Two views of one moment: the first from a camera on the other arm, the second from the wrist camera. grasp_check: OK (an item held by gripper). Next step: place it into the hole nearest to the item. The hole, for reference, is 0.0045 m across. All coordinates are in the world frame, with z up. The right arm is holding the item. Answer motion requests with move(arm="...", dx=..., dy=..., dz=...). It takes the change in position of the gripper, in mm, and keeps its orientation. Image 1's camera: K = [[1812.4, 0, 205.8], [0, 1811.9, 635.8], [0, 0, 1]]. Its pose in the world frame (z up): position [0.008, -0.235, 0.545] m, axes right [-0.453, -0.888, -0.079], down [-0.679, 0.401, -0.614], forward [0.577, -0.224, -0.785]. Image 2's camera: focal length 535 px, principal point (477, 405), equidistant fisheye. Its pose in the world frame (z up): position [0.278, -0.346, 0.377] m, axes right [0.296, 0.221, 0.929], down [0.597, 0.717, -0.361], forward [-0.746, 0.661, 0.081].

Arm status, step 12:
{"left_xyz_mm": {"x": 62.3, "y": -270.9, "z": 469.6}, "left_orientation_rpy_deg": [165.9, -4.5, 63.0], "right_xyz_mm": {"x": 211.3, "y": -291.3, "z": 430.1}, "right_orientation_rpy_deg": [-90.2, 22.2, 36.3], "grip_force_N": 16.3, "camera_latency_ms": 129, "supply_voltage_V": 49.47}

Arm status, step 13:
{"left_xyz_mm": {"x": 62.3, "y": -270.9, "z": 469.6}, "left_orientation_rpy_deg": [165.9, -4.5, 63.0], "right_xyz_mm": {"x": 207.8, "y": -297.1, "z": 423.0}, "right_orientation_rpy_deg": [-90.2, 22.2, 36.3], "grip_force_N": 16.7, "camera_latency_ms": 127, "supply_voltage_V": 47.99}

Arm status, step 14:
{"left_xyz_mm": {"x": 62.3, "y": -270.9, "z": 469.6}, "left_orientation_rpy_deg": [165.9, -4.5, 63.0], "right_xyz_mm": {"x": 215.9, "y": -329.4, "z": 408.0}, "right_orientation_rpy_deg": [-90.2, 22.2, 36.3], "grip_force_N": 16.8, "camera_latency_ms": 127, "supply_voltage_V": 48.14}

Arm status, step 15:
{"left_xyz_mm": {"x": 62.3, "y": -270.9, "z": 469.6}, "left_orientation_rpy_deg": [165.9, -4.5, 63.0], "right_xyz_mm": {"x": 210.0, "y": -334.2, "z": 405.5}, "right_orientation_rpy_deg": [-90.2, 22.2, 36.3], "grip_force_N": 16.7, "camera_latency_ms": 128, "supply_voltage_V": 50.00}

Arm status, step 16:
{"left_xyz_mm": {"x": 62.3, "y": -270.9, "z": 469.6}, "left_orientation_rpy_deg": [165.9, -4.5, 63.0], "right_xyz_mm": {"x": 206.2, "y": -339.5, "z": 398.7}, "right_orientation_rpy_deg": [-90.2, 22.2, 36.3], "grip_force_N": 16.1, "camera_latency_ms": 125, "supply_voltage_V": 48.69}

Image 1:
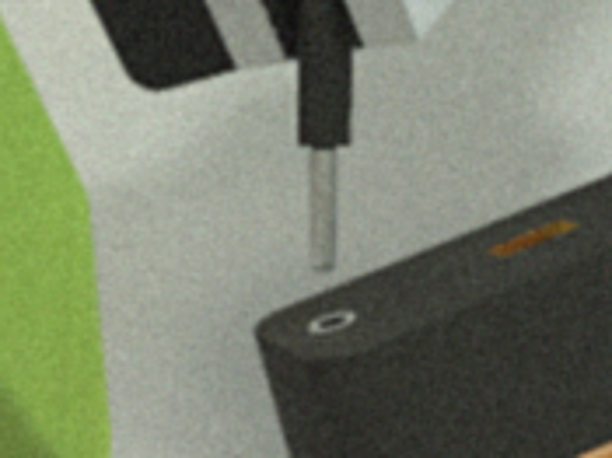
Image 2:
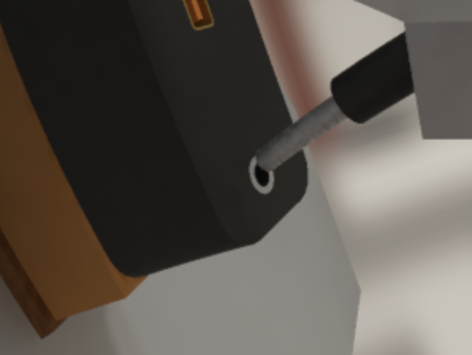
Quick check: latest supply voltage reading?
48.69 V
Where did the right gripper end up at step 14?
{"x": 215.9, "y": -329.4, "z": 408.0}
